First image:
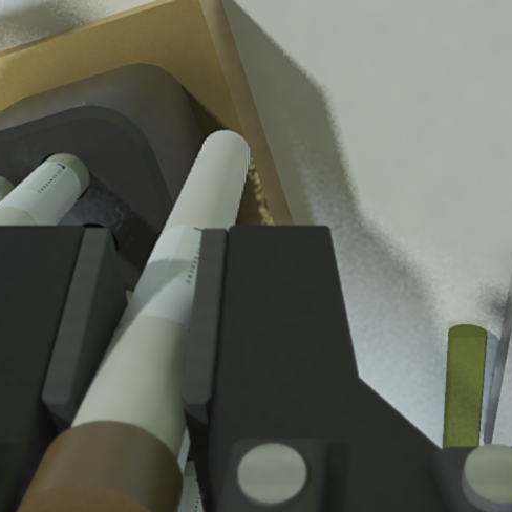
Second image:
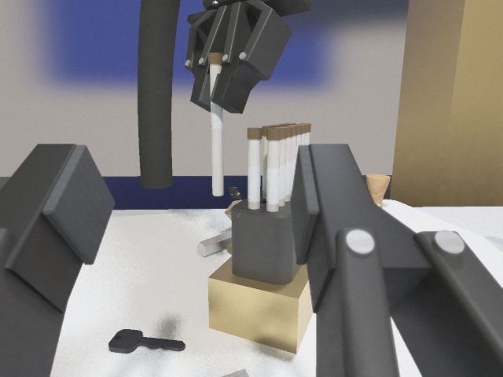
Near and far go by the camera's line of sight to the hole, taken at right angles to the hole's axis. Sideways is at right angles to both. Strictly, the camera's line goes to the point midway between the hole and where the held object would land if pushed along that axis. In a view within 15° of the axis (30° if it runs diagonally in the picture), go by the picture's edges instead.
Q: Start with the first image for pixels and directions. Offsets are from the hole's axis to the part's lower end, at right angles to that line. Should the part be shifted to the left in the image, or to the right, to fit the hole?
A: It should be shifted to the left.

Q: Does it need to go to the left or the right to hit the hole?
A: left

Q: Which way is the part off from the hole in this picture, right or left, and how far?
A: Right, 13 mm

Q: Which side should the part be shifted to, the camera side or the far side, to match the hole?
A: The far side, 29 mm.

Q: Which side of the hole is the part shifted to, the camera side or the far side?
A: The camera side, 29 mm.
